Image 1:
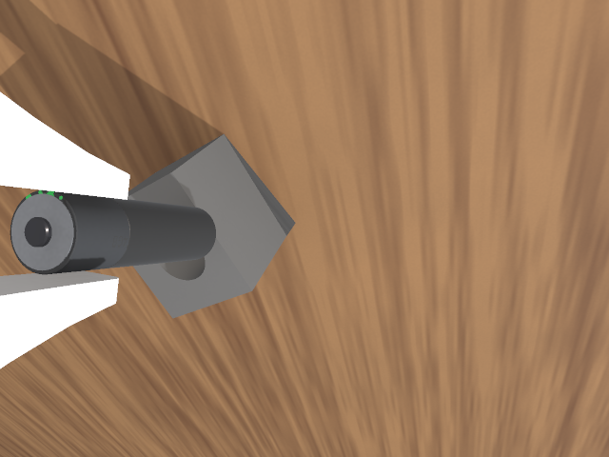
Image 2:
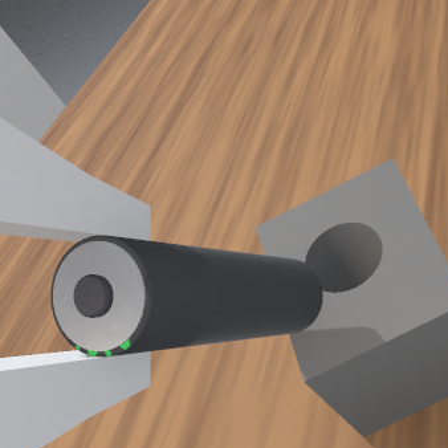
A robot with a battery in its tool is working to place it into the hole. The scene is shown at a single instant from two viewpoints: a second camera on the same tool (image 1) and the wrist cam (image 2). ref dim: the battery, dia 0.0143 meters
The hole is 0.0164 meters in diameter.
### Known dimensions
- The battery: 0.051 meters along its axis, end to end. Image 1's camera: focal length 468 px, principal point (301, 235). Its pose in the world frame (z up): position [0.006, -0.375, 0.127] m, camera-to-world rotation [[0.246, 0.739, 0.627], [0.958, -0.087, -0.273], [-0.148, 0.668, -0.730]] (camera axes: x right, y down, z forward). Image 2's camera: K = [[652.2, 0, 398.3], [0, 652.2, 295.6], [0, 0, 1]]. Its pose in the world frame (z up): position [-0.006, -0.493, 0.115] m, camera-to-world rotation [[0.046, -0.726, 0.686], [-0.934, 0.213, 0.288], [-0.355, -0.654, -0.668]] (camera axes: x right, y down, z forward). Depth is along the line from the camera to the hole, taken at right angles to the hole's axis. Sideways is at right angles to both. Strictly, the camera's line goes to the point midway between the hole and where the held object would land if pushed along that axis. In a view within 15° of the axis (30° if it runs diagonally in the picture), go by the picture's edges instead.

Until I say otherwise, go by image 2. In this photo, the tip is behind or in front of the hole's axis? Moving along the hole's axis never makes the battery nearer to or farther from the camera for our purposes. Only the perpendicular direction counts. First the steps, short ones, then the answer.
Image 2: tip at (289, 296), hole at (343, 256)
Image 1: tip at (192, 233), hole at (179, 256)
Let g be the gap along the axis, d the offset away from image 2's camera, and s the offset to the right in image 2
s ≈ -12.9 mm
In image 2 it looks -0.7 mm out along the axis: 0.64 g + 0.77 d + 0.06 s = -0.7
In image 1 it looks -1.7 mm across the axis (right is positive): 1.0 d - 0.07 s = -1.7
Solving: g = 3.2 mm, d = -2.6 mm
Final answer: in front
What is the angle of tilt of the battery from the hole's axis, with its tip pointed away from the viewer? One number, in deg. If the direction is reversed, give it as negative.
23
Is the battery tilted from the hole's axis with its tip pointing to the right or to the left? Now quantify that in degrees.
right, 18°
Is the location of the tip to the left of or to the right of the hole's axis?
left
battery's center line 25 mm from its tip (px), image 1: (134, 232)
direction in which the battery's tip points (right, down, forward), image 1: [0.28, 0.00, 0.96]
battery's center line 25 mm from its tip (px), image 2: (216, 296)
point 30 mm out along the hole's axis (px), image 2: (277, 156)
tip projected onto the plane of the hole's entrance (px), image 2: (296, 304)
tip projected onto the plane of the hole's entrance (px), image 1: (198, 227)
